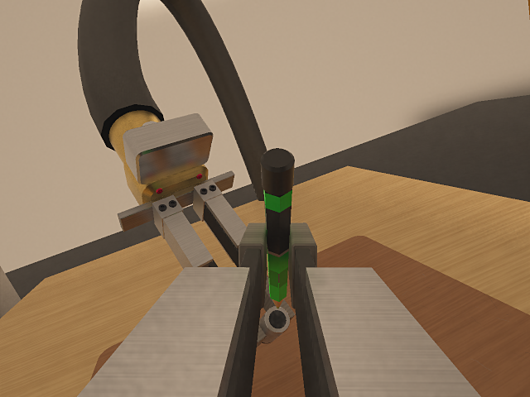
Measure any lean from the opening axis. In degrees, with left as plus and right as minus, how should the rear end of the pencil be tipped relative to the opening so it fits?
-16°

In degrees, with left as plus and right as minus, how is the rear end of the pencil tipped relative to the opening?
+16°

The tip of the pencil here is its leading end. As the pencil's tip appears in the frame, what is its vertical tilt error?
Tip tilted down

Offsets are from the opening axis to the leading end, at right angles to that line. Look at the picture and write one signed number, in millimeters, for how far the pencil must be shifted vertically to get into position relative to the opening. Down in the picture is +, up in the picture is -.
+3 mm

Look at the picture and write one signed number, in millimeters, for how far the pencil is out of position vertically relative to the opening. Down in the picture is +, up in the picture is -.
-3 mm

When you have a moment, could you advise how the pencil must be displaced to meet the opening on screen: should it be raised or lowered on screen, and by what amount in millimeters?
Lowered, 3 mm

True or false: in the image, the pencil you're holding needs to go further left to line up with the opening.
False

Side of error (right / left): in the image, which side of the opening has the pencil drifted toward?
Left

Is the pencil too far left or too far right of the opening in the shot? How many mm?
Left, 3 mm
